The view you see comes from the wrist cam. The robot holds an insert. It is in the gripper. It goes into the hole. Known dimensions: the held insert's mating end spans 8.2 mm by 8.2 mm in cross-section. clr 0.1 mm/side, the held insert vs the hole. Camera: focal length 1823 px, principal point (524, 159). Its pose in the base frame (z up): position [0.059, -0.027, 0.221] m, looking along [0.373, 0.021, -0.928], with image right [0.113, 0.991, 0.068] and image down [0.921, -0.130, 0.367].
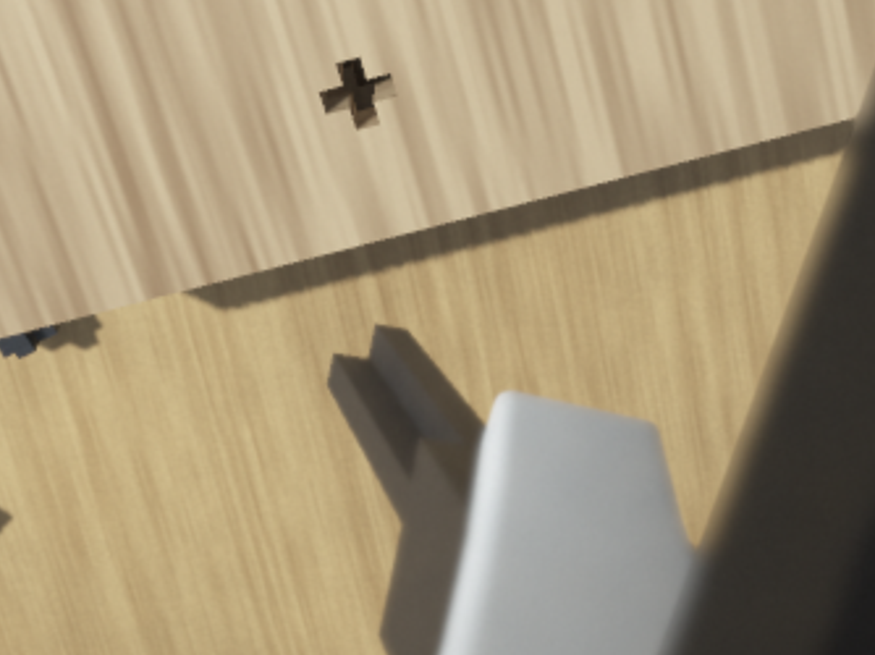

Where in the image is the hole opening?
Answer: (358, 94)
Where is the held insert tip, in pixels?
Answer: (380, 376)
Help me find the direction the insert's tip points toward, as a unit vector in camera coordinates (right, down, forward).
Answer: [-0.23, -0.12, 0.96]
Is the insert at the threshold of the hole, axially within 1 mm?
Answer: No
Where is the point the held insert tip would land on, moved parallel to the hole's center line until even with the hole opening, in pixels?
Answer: (383, 85)
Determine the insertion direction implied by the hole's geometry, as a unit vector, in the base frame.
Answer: [0.00, 0.00, -1.00]
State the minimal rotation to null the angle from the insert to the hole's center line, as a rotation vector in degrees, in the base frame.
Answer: [11, 13, 0]
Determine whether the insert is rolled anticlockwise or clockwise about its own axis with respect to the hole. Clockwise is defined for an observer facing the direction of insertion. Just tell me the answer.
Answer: Clockwise
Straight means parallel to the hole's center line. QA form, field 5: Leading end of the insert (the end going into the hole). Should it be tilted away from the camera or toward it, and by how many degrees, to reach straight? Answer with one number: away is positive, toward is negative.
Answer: -15°
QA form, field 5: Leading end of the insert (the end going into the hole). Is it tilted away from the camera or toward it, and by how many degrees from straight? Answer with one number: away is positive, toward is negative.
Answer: 15°
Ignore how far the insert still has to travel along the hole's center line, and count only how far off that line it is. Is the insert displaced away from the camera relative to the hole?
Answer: No
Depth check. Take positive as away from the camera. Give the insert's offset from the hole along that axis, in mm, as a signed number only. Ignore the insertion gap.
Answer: -1
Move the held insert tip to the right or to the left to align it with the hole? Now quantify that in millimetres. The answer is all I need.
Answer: 3 mm left
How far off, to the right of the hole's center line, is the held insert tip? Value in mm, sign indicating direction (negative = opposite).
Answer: 3
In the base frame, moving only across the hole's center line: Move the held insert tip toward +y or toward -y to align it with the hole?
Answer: -y
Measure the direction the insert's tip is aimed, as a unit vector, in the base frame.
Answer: [0.22, -0.20, -0.95]
